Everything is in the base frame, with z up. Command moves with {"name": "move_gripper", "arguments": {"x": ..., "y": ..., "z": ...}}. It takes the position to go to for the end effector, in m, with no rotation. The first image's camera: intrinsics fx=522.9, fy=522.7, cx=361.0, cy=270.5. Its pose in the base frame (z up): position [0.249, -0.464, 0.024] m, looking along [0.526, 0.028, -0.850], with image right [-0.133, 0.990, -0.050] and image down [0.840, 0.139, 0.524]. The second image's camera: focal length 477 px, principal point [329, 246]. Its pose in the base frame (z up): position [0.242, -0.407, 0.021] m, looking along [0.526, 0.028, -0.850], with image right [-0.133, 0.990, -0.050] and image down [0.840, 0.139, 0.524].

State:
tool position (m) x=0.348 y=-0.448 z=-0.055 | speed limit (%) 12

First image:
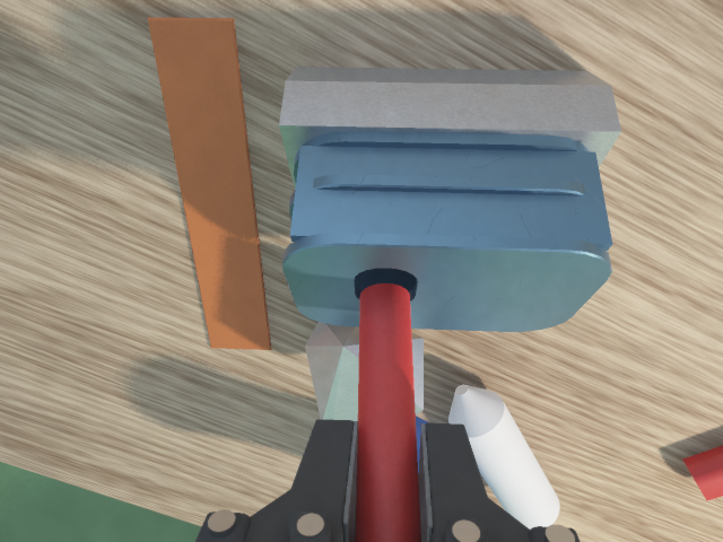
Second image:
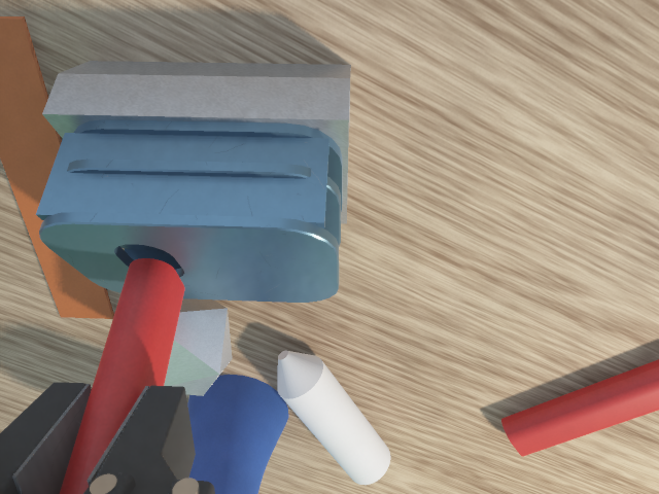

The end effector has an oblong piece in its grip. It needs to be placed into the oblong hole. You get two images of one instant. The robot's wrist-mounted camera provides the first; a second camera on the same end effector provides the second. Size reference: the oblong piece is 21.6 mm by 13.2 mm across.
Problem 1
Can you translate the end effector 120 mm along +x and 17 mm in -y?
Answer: {"name": "move_gripper", "arguments": {"x": 0.468, "y": -0.465, "z": -0.055}}
